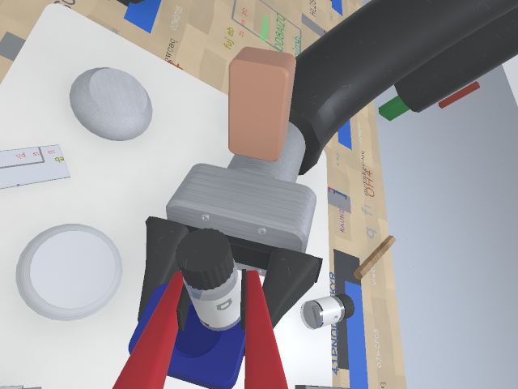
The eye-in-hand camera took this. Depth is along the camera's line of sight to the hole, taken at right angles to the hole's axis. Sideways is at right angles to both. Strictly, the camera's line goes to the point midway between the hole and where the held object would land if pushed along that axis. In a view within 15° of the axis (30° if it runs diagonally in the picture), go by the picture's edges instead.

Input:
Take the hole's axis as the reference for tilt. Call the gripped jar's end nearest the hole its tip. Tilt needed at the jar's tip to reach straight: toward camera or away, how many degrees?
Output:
Away, 11°
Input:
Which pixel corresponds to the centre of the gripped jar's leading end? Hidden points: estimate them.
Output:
(222, 310)
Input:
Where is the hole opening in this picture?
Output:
(193, 327)
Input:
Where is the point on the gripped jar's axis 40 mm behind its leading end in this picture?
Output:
(205, 257)
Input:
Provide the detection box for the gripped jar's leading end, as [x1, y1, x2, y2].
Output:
[203, 293, 241, 328]
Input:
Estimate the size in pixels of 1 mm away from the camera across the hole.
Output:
2.1
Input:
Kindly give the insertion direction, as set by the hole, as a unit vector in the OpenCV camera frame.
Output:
[-0.01, 0.61, 0.79]
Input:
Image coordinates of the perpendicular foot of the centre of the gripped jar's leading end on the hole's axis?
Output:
(191, 322)
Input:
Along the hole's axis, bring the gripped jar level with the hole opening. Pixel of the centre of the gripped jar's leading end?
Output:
(223, 315)
